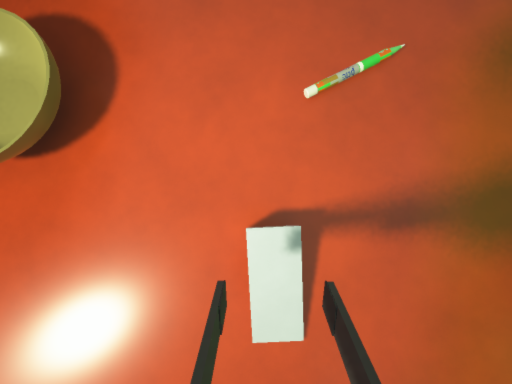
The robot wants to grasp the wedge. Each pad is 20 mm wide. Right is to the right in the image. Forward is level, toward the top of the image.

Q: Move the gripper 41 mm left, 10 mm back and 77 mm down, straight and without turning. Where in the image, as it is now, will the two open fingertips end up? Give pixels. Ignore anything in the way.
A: (196, 278) and (258, 278)

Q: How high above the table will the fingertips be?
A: 1 mm

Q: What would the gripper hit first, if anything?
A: The wedge
